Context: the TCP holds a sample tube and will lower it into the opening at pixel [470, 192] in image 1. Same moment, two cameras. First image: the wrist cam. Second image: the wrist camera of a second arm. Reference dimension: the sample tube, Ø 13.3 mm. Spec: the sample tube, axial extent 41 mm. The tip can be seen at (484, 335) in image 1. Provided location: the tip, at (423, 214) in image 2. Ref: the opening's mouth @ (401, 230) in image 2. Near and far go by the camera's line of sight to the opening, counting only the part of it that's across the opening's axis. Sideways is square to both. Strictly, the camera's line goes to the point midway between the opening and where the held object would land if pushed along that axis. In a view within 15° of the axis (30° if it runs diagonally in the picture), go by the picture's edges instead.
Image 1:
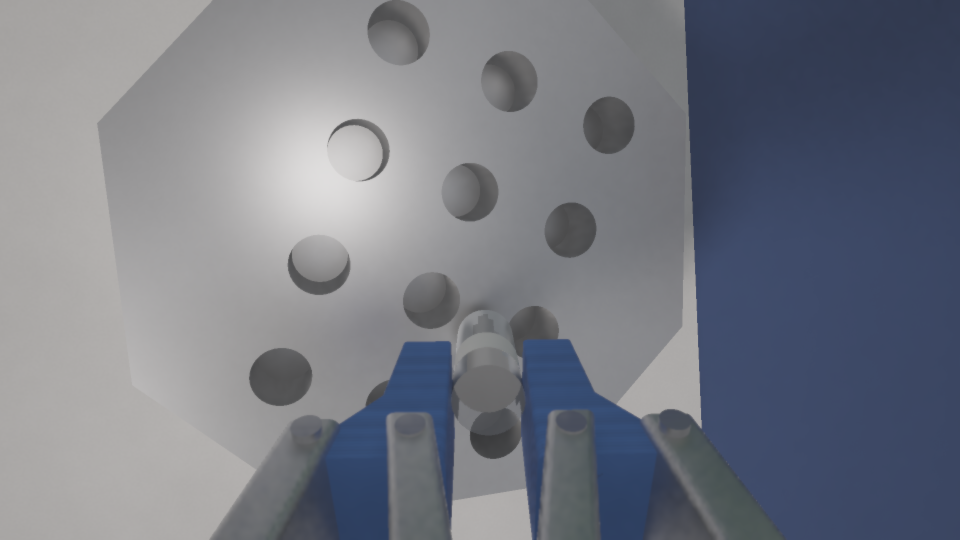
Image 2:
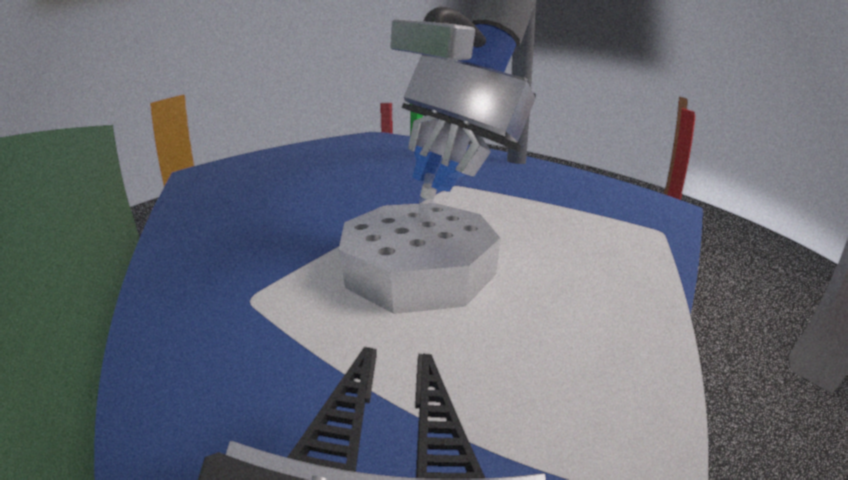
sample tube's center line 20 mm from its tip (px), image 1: (486, 362)
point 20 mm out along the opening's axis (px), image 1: (492, 194)
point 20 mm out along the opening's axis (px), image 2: (400, 209)
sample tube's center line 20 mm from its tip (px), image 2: (427, 196)
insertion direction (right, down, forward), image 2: [0.00, 0.90, 0.44]
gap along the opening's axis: 3.7 mm
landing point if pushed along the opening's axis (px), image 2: (423, 218)
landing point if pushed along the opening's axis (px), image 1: (481, 331)
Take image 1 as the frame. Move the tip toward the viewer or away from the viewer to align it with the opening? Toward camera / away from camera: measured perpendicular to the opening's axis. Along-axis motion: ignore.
toward
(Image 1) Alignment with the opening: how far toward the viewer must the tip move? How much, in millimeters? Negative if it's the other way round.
20.3
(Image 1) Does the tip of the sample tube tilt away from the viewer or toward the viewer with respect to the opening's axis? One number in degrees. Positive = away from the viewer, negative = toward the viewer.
10.9
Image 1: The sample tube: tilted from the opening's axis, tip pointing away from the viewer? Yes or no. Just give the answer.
yes
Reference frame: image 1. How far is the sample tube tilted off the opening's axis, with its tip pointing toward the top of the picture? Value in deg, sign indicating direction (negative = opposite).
8.4
